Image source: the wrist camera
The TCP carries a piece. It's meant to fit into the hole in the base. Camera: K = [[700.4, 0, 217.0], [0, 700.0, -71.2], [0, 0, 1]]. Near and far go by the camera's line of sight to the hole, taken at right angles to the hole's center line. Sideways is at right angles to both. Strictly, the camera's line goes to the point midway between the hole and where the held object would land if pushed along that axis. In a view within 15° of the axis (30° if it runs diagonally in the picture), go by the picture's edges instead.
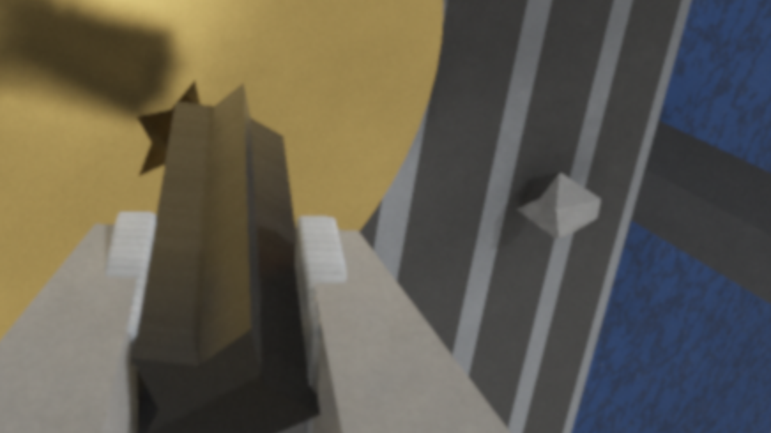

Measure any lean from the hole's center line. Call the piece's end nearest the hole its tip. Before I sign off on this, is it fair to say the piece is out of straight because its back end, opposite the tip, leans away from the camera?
No
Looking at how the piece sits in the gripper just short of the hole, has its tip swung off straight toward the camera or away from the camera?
Its tip has swung 25° away from the camera.
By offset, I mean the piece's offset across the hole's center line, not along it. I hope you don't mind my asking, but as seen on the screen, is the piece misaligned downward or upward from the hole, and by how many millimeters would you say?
Upward, 5.3 mm
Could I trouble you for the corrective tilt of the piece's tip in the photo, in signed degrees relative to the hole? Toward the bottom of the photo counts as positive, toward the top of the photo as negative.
+23°
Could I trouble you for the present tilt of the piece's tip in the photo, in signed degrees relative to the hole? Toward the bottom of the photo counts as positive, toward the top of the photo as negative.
-23°
